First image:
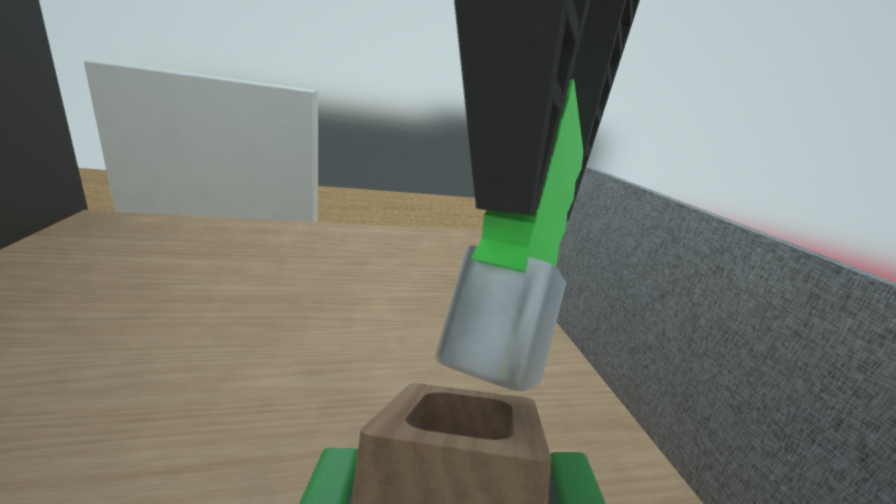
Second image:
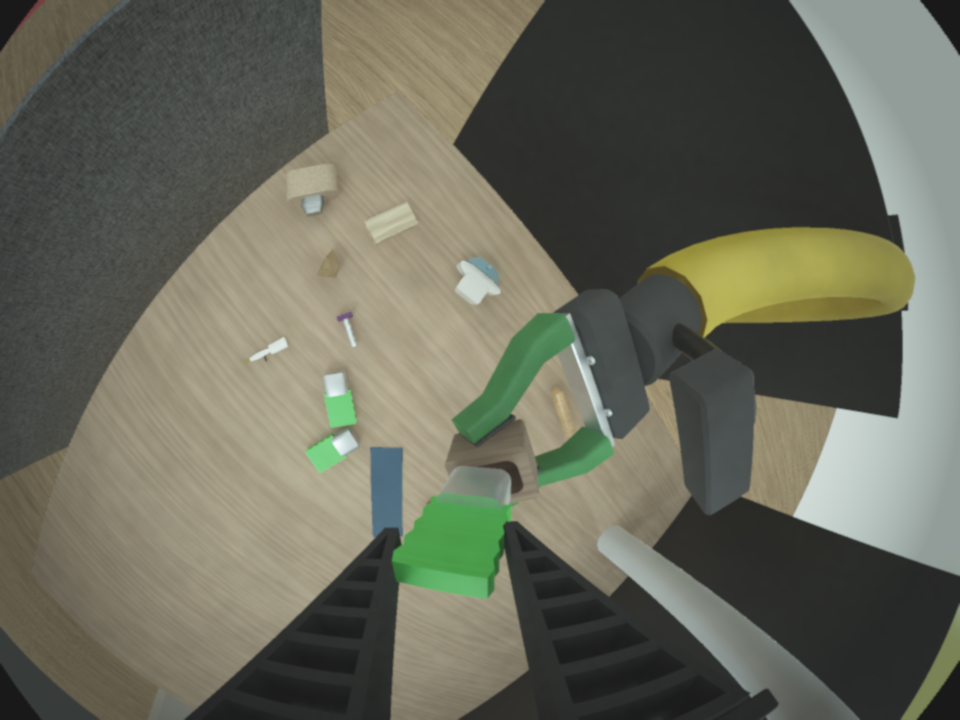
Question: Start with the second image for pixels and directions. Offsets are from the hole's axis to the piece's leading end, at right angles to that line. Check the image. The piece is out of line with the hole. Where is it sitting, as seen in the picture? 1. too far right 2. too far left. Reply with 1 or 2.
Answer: 2

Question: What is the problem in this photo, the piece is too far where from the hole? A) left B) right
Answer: A

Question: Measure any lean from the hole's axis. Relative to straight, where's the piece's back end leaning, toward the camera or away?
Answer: It's leaning toward the camera.

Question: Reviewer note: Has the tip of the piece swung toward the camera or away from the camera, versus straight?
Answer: The tip has swung 8° away from the camera.

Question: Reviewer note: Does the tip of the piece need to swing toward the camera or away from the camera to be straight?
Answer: The tip needs to swing 8° toward the camera.

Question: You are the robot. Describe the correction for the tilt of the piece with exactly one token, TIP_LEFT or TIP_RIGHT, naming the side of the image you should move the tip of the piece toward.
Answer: TIP_LEFT

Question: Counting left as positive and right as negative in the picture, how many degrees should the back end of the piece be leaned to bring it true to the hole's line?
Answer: -8°

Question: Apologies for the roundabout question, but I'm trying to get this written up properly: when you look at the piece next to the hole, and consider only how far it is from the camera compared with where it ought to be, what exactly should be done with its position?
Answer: Move it farther from the camera

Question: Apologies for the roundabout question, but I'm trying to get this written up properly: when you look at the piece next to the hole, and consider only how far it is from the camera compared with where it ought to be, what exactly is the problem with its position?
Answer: It's too close to the camera

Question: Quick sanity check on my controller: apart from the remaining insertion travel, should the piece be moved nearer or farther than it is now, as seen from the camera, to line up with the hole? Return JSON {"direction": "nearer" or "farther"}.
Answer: {"direction": "farther"}

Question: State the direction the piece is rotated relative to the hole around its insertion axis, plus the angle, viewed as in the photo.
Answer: clockwise, 16°

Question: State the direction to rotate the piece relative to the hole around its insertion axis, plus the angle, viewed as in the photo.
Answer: counterclockwise, 16°

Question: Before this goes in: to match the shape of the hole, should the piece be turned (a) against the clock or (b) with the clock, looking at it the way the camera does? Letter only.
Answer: a
